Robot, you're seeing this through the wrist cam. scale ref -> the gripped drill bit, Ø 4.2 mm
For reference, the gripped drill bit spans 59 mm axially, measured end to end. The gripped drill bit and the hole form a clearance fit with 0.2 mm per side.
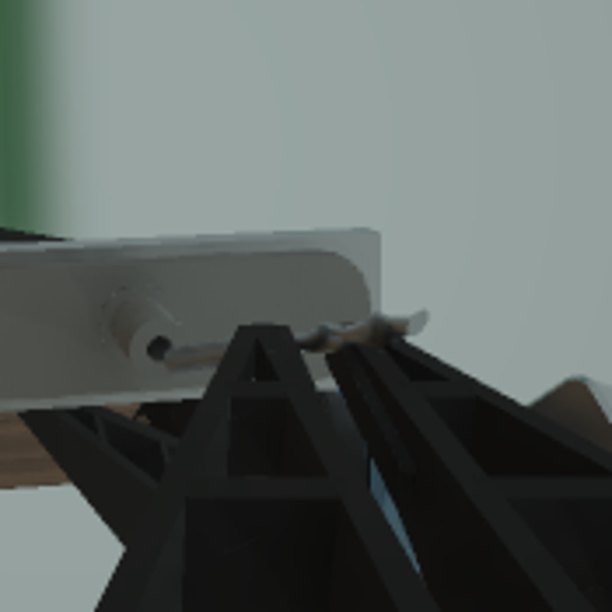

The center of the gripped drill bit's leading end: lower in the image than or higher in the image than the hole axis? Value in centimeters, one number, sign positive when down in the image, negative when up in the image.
0.0
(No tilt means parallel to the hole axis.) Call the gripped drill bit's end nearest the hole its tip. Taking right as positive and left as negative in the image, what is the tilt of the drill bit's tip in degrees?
-14°
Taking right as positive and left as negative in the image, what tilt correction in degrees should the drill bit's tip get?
14°
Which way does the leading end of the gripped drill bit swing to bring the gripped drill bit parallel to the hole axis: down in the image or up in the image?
up
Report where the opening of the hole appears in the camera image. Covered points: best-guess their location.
(160, 349)
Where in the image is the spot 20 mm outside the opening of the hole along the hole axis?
(192, 387)
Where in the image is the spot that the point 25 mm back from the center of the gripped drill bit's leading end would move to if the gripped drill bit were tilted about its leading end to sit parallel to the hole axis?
(220, 414)
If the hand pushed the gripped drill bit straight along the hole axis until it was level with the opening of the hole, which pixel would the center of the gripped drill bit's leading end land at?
(163, 348)
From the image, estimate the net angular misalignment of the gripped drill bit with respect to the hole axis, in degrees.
25
